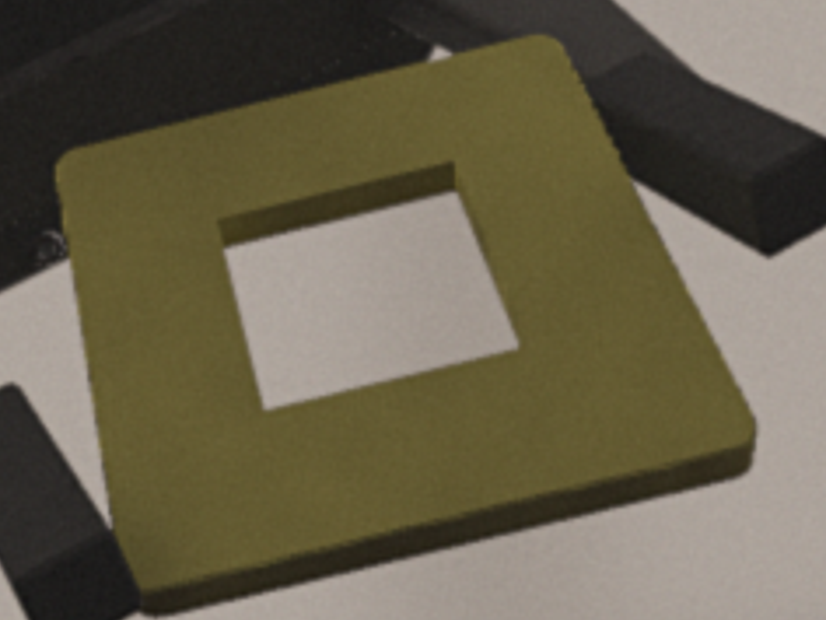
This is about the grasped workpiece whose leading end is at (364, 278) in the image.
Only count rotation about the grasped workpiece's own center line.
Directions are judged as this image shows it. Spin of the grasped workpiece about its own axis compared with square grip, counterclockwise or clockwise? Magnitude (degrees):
Clockwise, 18°

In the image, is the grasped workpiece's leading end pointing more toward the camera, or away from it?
Toward

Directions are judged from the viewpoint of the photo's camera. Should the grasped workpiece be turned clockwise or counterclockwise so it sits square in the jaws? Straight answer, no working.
Counterclockwise

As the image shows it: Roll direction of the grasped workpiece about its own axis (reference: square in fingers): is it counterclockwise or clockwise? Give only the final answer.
Clockwise

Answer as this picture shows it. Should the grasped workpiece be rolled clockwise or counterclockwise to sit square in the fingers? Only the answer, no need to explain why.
Counterclockwise
